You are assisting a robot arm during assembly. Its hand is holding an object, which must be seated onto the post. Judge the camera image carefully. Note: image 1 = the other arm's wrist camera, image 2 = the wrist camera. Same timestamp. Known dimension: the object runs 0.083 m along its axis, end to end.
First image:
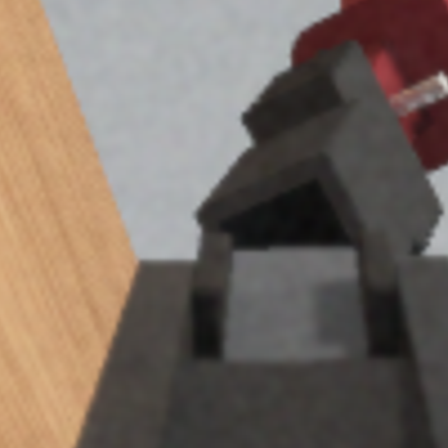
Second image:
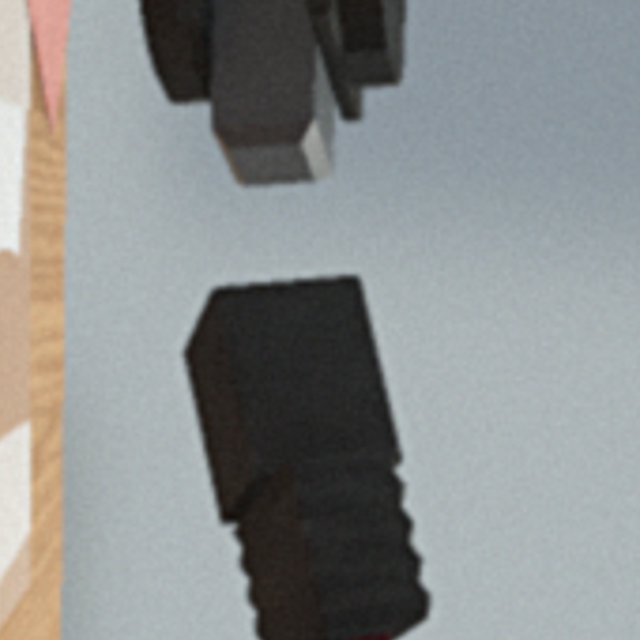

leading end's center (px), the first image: (293, 250)
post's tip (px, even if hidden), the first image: (294, 300)
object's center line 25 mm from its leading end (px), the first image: (347, 163)
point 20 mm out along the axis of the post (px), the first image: (294, 232)
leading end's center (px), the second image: (268, 314)
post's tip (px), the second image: (273, 166)
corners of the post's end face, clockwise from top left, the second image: (229, 149), (301, 143), (315, 182), (246, 187)
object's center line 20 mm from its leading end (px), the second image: (315, 518)
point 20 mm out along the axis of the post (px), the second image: (268, 368)
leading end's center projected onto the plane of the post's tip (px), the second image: (272, 165)
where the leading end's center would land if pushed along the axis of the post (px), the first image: (294, 302)
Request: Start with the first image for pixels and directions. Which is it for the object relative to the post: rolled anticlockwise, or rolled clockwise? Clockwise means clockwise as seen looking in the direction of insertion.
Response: clockwise
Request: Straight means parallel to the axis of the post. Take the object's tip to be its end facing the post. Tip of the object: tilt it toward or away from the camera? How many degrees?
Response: Toward, 4°
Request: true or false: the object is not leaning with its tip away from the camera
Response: false
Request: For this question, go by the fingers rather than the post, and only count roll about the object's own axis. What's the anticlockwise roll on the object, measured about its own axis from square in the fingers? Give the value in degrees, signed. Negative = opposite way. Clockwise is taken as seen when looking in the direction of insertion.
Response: -21
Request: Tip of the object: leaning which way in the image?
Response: Left
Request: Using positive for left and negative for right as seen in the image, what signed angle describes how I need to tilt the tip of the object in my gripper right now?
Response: -13°
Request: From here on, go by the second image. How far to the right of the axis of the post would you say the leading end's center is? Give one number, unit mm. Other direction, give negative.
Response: -0.1
